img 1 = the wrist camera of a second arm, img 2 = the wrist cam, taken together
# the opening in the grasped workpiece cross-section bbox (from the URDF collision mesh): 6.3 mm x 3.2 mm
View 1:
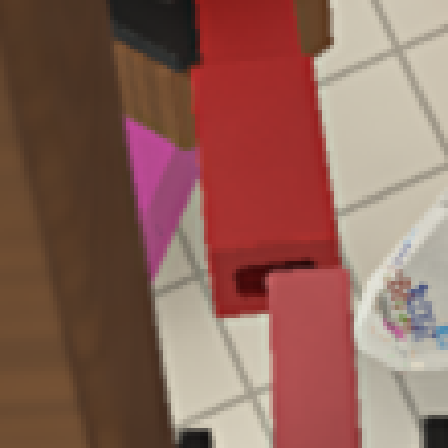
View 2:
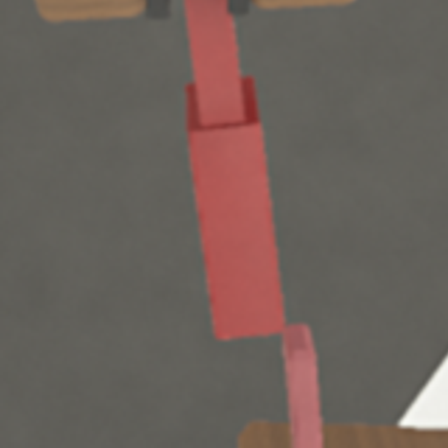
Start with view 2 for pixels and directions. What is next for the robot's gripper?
Swing the grasped workpiece's rear end 3° farther from the camera, pivoting on its leading end. Move the grasped workpiece 5.0 mm right and 2.8 mm farther from the camera. Then slide it straight on.
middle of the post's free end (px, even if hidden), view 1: (309, 278)
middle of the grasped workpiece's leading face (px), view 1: (276, 279)
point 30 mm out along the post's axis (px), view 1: (296, 35)
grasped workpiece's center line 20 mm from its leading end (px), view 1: (258, 125)
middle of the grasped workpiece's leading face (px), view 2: (247, 306)
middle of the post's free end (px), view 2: (297, 337)
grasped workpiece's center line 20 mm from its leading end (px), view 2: (226, 138)
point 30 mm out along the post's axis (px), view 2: (275, 81)
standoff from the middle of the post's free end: 6.0 mm
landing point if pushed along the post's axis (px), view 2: (252, 356)
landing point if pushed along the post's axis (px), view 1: (278, 332)
